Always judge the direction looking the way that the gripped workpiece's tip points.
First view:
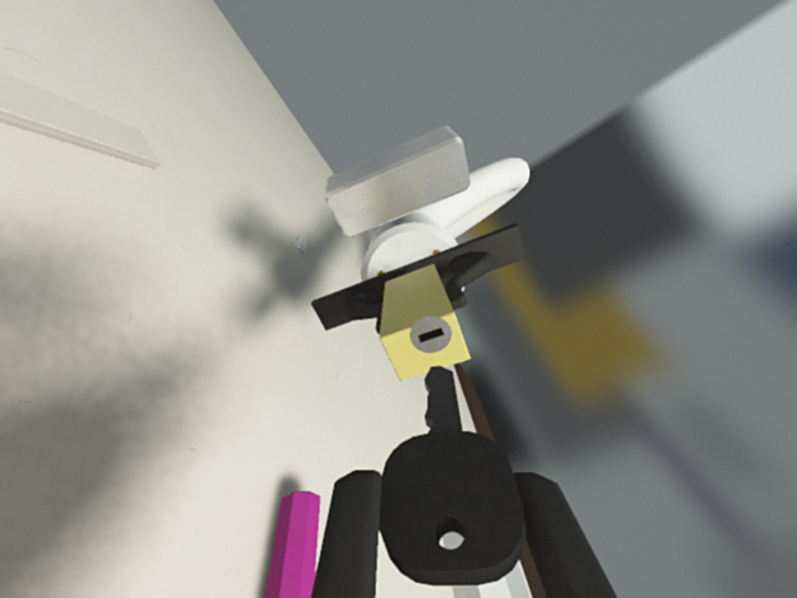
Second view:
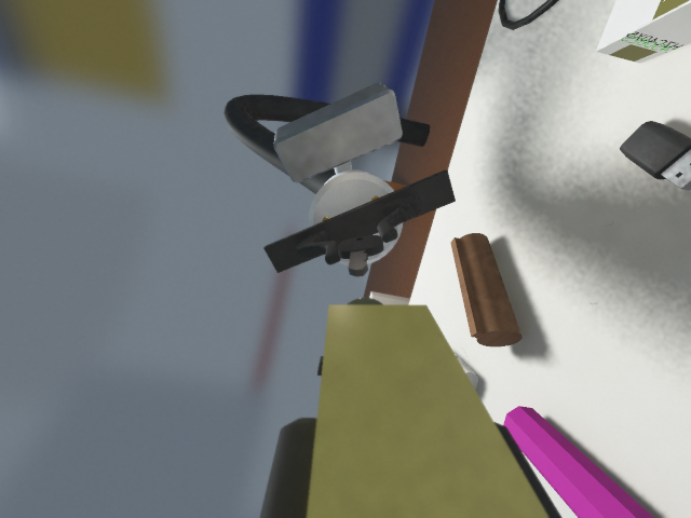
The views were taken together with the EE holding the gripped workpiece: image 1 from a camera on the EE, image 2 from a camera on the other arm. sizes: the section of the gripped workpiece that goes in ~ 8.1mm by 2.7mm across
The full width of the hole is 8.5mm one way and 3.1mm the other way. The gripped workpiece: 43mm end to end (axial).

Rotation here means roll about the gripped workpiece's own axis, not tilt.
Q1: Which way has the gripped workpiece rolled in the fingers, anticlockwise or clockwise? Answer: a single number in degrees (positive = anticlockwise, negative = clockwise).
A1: 13

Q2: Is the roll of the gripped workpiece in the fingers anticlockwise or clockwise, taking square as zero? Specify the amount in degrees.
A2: 13° anticlockwise
